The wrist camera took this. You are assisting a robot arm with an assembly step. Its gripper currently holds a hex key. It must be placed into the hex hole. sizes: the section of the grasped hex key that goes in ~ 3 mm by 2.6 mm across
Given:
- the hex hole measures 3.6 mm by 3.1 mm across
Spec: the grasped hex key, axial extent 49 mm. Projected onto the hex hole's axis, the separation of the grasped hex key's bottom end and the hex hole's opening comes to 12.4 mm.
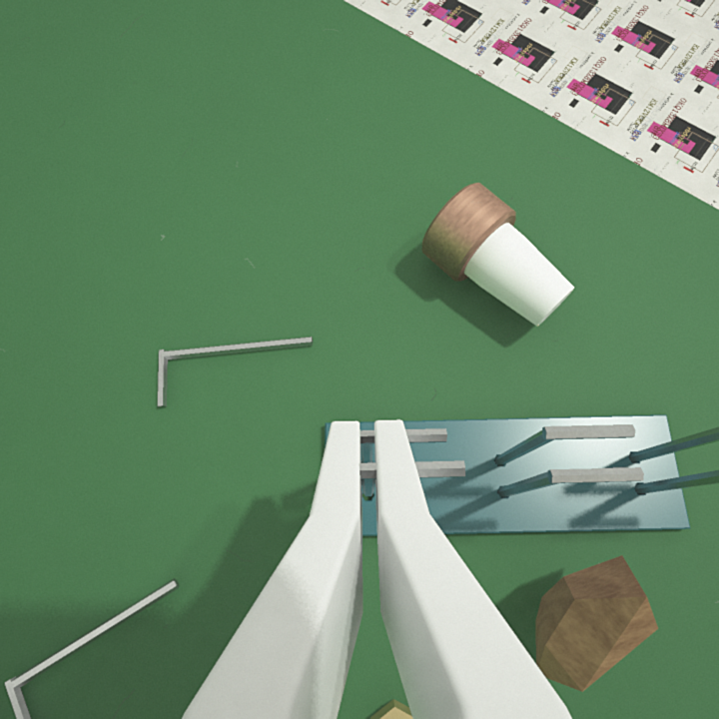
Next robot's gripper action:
It's lined up and straight, so slide it straight in.
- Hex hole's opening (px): x=368, y=495
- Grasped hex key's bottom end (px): x=368, y=491
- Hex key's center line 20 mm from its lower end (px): x=368, y=484
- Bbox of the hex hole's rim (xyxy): [362, 489, 373, 500]
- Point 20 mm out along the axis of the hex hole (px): x=367, y=489
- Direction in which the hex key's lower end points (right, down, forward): [0.02, 0.32, 0.95]
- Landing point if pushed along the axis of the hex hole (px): x=368, y=494
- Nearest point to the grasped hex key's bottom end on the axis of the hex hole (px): x=367, y=491
